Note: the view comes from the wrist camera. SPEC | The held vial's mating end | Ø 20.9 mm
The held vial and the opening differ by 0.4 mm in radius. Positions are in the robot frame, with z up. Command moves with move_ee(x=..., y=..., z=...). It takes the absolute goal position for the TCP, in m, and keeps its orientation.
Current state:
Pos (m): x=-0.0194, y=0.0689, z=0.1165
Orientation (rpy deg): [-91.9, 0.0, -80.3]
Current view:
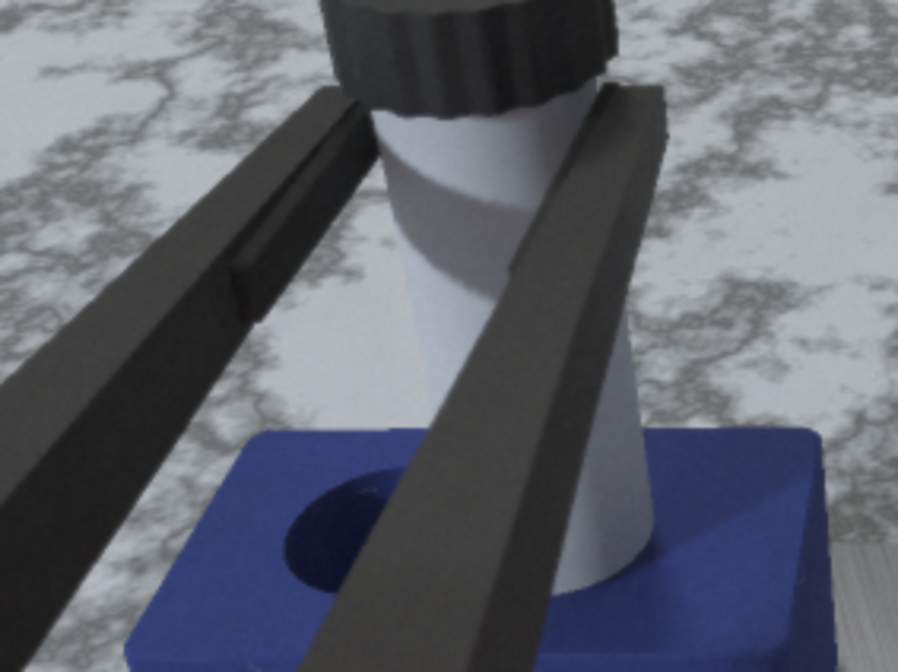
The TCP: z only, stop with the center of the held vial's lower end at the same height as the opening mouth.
move_ee(x=-0.0194, y=0.0689, z=0.1164)
